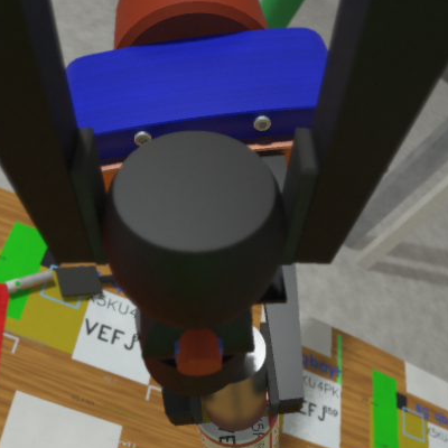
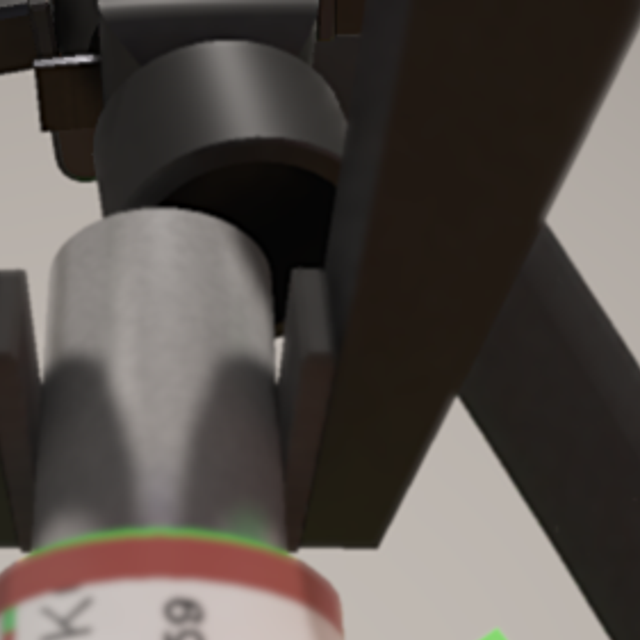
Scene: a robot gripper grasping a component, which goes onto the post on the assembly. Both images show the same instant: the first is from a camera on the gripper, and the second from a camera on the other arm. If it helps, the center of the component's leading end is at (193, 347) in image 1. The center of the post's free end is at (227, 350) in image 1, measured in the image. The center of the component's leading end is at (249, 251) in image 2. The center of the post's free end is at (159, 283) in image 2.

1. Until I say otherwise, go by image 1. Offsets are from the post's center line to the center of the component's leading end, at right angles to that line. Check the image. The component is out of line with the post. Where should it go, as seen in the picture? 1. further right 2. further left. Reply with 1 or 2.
1

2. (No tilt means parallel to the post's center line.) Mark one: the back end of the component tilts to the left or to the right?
right

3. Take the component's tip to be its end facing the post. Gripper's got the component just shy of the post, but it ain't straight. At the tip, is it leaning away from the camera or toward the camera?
Away

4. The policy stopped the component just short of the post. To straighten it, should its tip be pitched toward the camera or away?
Its tip should be pitched toward the camera.
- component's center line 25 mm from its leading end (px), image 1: (193, 286)
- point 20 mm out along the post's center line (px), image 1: (219, 294)
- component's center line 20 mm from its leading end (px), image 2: (210, 112)
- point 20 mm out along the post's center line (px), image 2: (159, 110)
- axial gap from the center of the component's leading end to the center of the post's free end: 4.5 mm
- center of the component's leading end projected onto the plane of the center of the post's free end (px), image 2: (252, 294)
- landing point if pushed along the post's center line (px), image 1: (196, 358)

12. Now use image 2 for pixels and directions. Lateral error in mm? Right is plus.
6.7 mm

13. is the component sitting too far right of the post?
yes
